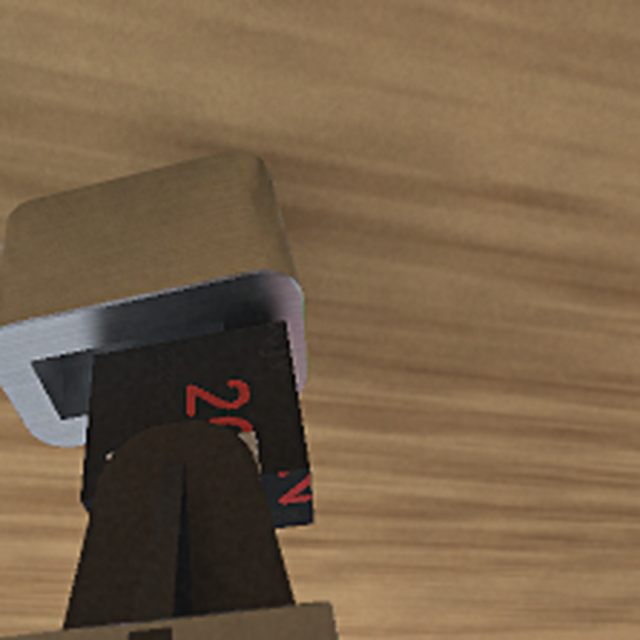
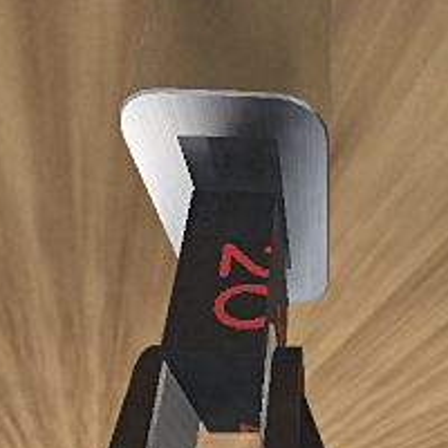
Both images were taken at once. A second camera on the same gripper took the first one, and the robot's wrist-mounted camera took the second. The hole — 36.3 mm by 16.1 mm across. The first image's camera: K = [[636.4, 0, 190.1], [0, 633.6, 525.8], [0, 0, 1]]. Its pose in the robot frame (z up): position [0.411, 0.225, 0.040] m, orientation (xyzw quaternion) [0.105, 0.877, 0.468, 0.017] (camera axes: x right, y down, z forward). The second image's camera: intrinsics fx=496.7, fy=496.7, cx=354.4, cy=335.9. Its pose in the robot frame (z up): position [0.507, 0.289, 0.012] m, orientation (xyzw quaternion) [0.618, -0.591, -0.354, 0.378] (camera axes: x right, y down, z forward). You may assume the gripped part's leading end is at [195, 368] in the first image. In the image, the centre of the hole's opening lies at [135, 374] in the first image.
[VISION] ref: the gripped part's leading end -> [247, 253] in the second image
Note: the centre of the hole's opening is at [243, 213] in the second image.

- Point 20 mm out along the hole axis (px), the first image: [138, 453]
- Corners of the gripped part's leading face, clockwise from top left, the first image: [93, 354], [285, 319], [291, 382], [117, 410]
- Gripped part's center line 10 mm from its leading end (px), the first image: [197, 406]
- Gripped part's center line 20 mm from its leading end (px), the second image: [238, 334]
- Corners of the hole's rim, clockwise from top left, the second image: [176, 135], [277, 138], [291, 268], [219, 267]
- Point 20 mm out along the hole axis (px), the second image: [233, 301]
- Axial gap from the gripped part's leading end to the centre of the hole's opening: 1.0 mm
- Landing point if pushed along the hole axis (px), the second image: [248, 249]
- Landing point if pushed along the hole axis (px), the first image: [195, 365]
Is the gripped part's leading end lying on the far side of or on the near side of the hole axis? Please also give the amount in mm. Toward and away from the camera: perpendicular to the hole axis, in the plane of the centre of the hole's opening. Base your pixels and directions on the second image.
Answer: 11.3 mm to the far side
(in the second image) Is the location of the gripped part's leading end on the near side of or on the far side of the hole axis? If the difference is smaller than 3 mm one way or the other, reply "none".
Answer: Far side
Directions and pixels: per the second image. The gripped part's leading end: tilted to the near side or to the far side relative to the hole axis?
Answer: Far side
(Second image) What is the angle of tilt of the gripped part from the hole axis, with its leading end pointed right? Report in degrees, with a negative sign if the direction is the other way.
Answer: 0
